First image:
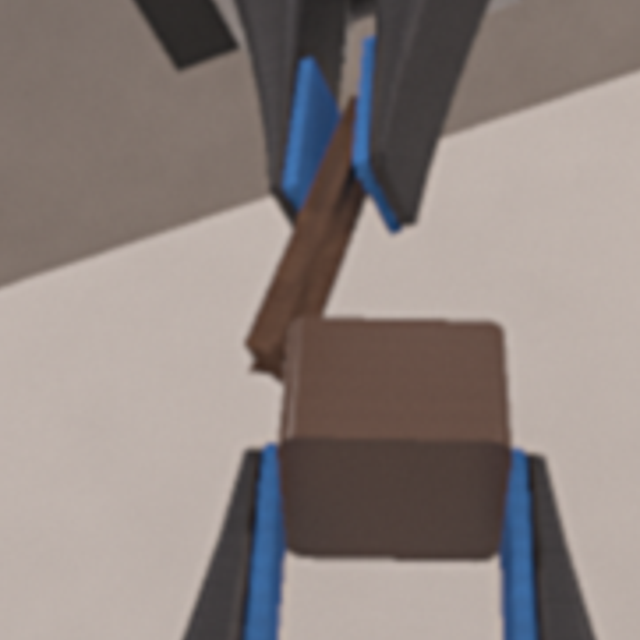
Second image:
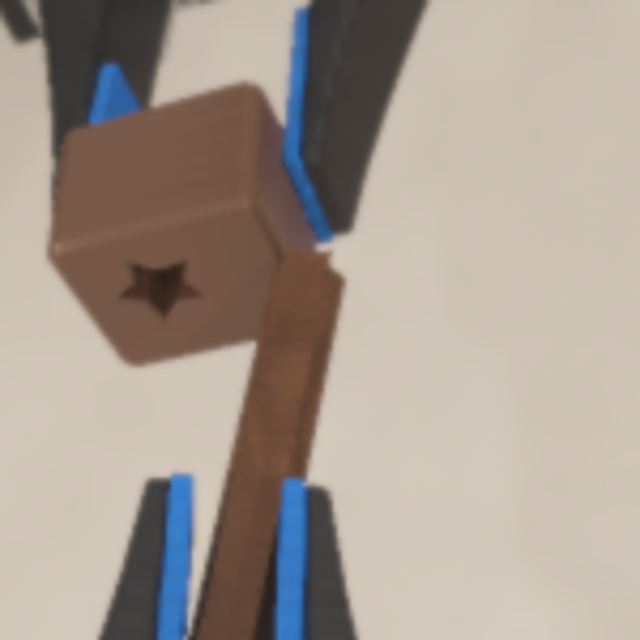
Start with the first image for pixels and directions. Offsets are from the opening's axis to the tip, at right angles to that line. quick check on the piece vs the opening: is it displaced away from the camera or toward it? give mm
away from the camera, 1.5 mm
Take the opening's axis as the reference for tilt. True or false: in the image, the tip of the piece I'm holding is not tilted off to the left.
False
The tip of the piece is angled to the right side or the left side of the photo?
It is angled to the left side.
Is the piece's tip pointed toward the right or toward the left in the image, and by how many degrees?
Toward the left, 11°
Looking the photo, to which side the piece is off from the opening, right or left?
Left
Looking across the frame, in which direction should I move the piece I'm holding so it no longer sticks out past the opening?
To the right.
